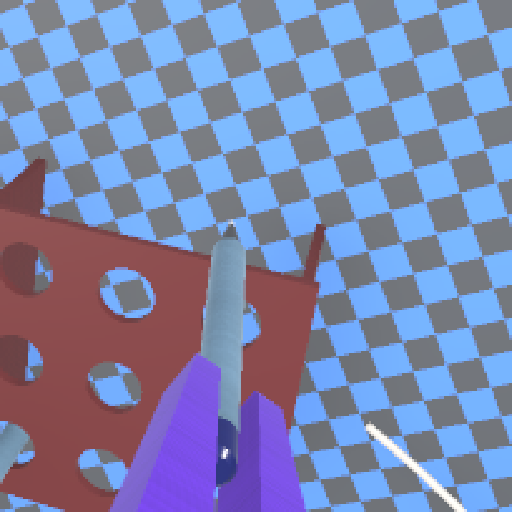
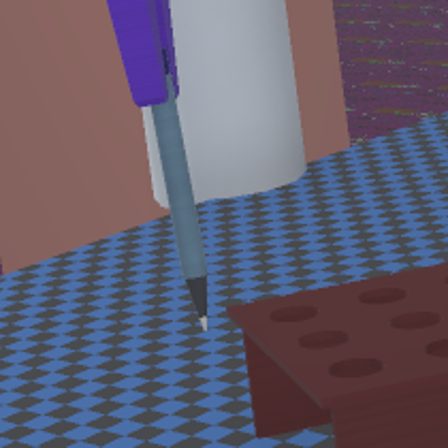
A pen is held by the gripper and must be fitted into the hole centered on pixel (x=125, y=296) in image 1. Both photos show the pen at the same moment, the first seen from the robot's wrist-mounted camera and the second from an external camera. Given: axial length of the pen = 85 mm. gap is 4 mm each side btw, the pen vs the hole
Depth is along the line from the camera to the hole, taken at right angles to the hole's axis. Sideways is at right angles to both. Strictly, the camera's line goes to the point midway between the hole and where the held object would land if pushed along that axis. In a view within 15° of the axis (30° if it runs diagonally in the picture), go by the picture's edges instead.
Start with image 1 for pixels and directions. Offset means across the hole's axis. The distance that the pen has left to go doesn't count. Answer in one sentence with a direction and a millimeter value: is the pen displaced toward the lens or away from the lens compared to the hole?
It is displaced 35.2 mm toward the lens.

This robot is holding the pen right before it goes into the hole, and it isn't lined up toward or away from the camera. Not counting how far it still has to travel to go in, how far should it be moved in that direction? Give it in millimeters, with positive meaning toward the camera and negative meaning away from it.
-35.2 mm

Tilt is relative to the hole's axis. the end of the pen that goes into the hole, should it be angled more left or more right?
right

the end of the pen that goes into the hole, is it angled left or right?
left

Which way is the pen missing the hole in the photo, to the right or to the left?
It's missing it to the right.

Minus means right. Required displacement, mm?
14.0 mm
